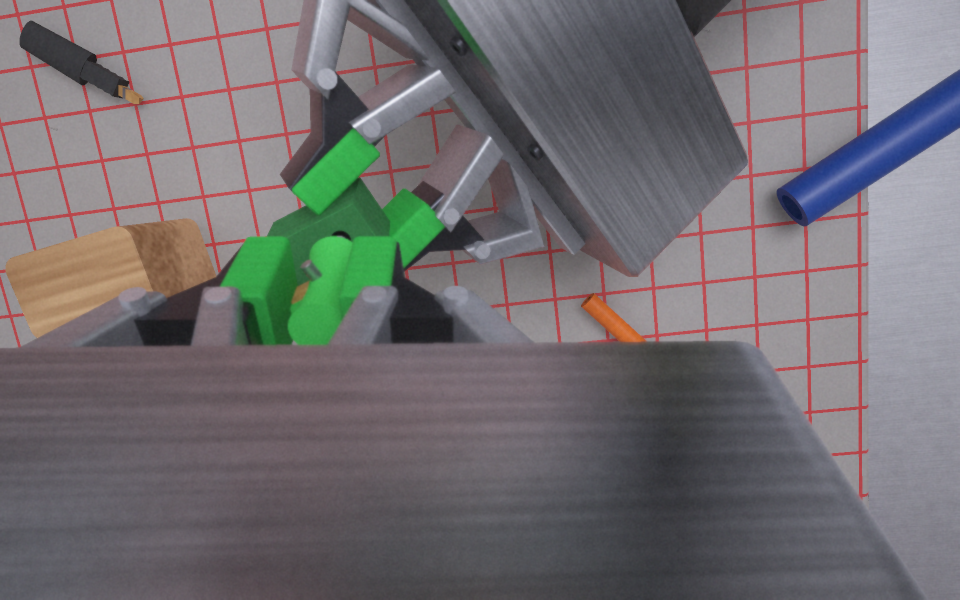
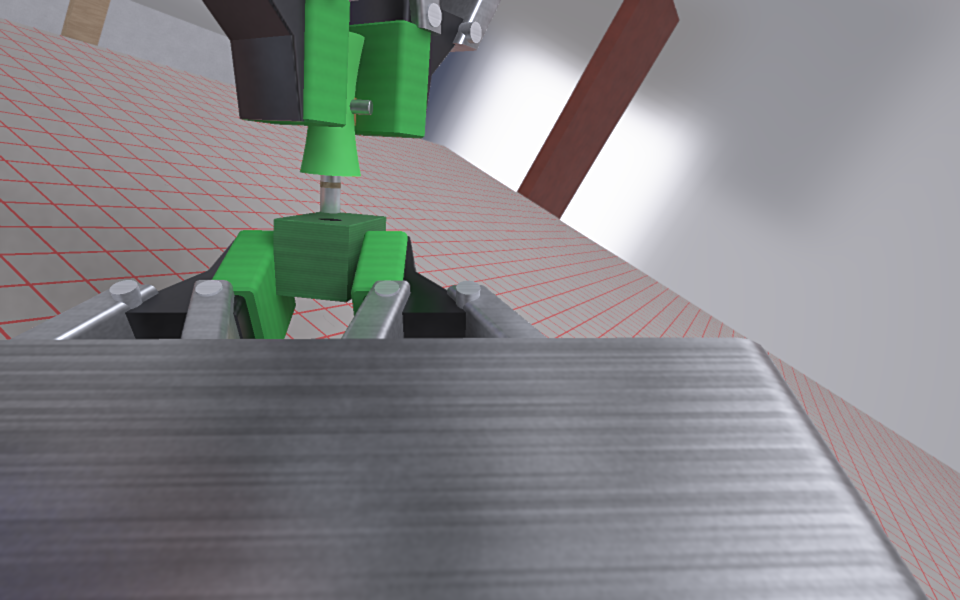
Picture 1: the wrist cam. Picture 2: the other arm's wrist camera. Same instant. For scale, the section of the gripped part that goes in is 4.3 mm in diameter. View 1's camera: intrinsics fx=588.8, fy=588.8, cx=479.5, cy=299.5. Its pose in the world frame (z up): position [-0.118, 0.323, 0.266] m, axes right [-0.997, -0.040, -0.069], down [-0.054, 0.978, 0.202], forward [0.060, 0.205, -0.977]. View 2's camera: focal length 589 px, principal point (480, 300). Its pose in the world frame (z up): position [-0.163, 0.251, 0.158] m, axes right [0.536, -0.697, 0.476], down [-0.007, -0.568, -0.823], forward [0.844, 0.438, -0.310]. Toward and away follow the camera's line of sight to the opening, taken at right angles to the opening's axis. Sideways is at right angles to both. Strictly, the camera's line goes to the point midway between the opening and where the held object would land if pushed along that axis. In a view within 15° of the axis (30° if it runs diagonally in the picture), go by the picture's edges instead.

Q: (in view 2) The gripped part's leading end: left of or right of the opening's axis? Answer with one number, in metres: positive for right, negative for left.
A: -0.0001
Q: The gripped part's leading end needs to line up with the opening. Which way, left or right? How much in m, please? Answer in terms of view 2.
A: 0.0001 m right
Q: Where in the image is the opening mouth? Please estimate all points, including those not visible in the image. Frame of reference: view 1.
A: (340, 239)
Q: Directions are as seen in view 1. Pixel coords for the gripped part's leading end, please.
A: (340, 242)
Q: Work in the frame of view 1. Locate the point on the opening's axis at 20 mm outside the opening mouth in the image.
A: (328, 283)
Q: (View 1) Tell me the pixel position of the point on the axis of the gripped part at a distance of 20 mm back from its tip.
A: (329, 286)
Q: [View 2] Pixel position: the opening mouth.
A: (330, 219)
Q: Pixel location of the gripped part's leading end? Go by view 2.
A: (330, 212)
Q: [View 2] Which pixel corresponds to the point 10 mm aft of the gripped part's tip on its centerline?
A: (330, 164)
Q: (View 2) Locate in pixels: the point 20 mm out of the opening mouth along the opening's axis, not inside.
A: (333, 124)
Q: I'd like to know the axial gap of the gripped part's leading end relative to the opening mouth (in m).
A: 0.0016
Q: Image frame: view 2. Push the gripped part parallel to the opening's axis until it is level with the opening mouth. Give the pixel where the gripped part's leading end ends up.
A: (330, 219)
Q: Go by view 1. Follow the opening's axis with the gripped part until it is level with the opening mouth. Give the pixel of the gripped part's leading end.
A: (340, 239)
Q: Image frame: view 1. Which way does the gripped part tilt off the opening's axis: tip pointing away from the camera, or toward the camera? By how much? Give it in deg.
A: 1° away
